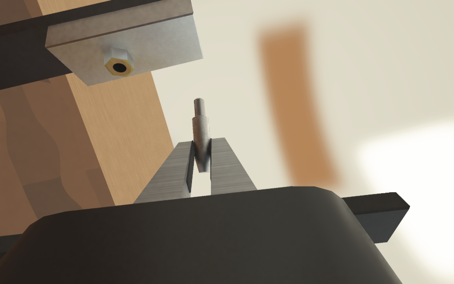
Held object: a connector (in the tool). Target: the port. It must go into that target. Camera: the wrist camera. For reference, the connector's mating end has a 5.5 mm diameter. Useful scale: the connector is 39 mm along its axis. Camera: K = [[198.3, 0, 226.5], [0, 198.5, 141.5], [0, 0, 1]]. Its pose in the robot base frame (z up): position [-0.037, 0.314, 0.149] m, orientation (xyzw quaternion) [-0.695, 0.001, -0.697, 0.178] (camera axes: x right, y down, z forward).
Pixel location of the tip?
(198,99)
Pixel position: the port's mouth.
(119,67)
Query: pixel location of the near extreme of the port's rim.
(117,63)
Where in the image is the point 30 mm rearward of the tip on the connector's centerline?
(203,154)
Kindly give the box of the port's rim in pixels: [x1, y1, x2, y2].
[112, 63, 126, 72]
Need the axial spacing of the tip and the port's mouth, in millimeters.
15 mm
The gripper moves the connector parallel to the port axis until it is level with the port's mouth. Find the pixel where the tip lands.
(194,78)
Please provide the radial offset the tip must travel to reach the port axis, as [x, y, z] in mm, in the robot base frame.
[-18.5, 2.9, -31.9]
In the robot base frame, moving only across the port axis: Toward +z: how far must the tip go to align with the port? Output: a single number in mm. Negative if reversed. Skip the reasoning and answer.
-32
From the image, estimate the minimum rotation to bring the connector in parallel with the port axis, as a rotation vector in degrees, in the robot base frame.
[-8, 1, -10]
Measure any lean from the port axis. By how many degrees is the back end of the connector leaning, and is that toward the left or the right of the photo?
5.4°, toward the left.
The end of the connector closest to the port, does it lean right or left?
It leans right.
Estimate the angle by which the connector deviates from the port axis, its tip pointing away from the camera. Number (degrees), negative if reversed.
-11.7
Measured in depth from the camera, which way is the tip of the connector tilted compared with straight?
Toward the camera
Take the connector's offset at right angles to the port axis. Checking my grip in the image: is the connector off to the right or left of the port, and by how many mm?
Right, 36 mm
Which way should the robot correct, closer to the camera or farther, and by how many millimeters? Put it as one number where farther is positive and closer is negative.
-10 mm
